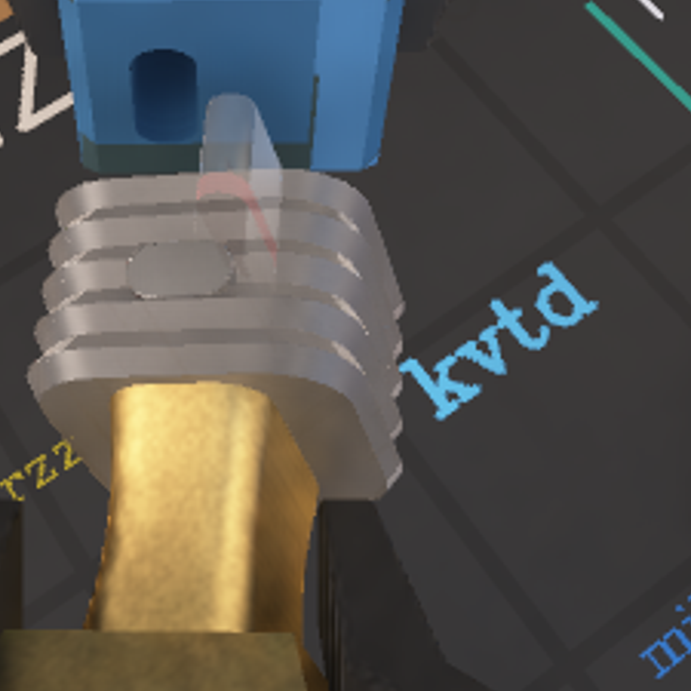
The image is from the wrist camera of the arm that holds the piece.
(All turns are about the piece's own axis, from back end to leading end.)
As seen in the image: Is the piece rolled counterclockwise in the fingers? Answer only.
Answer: yes
